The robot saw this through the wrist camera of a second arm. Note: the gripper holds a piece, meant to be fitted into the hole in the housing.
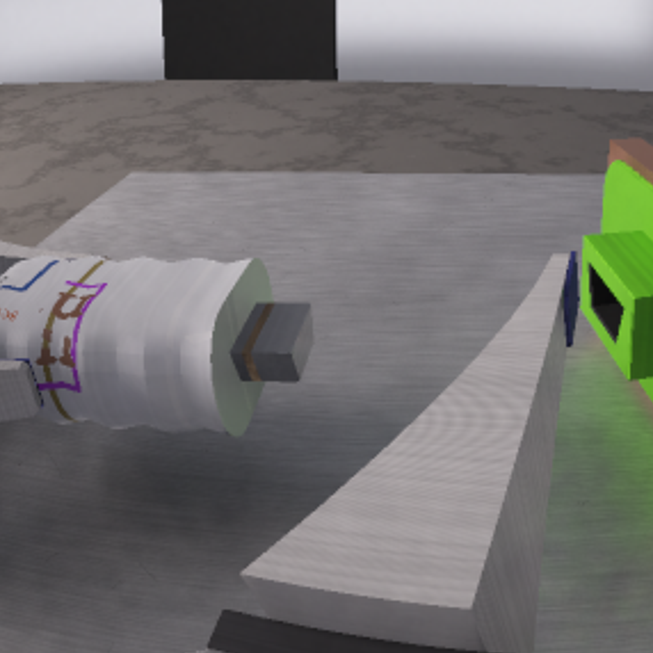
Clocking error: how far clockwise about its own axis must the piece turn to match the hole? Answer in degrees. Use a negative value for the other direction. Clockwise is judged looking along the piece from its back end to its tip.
0

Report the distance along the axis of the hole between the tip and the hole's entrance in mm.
69.1 mm

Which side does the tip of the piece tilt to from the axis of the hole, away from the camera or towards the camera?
towards

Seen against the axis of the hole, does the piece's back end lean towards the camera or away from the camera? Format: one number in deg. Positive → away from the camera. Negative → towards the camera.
9

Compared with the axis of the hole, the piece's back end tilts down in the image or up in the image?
up

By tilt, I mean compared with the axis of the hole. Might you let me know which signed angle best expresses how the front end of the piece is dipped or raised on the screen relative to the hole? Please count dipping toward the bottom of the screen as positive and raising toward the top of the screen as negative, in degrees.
+4°

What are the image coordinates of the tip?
(304, 344)

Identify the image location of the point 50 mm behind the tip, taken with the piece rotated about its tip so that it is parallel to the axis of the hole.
(95, 355)

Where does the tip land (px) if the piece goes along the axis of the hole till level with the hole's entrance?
(603, 315)

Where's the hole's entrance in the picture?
(603, 304)
